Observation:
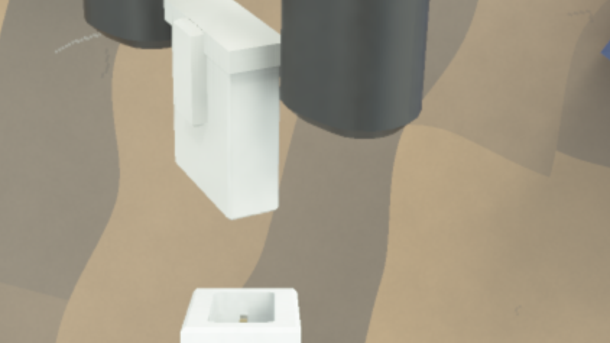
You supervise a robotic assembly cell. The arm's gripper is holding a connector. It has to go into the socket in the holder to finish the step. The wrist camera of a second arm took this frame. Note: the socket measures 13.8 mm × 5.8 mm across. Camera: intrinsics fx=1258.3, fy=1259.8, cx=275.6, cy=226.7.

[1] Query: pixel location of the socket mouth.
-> (243, 306)
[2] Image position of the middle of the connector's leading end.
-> (224, 186)
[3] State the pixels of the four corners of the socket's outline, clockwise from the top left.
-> (214, 291), (275, 291), (275, 322), (206, 322)
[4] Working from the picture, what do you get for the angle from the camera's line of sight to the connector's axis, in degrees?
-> 63°
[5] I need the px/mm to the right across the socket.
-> 11.2
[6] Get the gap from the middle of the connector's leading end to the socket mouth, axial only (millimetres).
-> 10 mm
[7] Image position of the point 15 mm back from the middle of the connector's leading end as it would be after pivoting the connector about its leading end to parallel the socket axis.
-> (224, 22)
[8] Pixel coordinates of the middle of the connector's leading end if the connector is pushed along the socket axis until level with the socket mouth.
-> (225, 293)
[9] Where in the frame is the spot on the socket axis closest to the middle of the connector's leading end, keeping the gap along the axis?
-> (242, 193)
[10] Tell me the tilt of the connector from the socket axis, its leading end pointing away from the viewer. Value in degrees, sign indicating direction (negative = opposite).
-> +21
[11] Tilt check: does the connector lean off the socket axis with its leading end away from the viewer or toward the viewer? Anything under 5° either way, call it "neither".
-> Away
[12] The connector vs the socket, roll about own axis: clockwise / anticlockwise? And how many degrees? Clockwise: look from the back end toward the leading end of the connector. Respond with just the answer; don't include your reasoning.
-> Anticlockwise, 26°
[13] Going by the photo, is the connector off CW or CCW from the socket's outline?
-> It's off 26° CCW.
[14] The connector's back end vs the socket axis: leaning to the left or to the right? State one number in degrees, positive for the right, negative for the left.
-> 0
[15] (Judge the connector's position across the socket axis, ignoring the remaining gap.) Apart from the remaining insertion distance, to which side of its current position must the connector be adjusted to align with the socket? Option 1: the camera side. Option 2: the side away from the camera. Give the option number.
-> 1
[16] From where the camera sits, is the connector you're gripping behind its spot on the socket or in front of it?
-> Behind
